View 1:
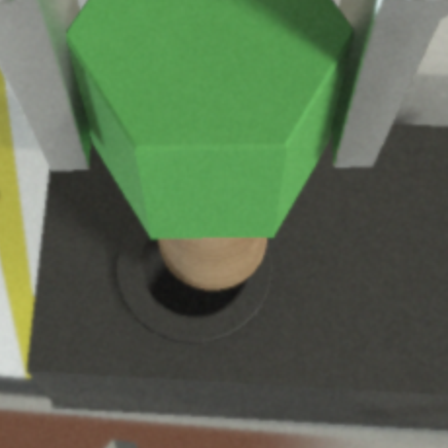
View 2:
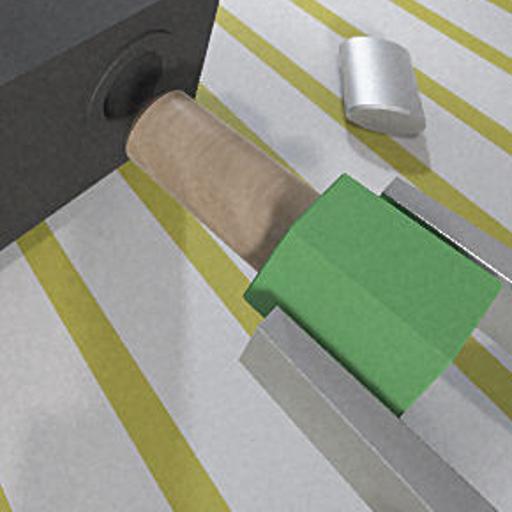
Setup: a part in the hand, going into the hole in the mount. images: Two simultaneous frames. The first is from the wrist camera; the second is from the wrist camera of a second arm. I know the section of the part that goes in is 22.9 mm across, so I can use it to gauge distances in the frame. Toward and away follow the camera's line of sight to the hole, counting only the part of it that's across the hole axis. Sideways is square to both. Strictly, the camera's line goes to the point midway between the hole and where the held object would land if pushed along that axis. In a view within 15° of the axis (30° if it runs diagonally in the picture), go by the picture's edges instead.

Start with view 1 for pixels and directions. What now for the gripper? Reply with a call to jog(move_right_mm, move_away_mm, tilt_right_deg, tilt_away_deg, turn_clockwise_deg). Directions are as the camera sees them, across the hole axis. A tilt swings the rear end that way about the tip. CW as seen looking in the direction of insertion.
jog(-4.3, -1.5, 0, 1, 0)
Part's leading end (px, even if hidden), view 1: [212, 241]
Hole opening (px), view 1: [194, 266]
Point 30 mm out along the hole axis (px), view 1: [190, 212]
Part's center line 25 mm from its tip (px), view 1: [212, 193]
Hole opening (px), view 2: [135, 87]
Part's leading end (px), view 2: [151, 121]
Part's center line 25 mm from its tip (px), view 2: [225, 181]
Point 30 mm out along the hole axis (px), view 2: [219, 154]
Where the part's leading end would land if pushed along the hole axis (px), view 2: [124, 98]
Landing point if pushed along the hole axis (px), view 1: [212, 259]
